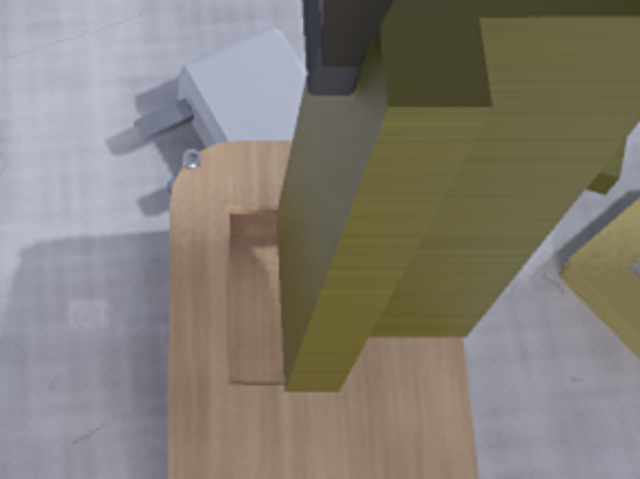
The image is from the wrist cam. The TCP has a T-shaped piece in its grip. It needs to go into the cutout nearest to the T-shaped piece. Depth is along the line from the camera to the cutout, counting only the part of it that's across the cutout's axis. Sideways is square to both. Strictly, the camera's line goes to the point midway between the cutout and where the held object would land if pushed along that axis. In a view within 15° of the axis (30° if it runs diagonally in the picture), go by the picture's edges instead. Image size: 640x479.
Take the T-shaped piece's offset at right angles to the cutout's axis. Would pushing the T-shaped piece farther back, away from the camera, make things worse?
No

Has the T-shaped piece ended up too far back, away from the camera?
No

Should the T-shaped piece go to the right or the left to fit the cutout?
It should go to the left.

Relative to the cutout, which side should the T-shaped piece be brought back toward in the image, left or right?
Left
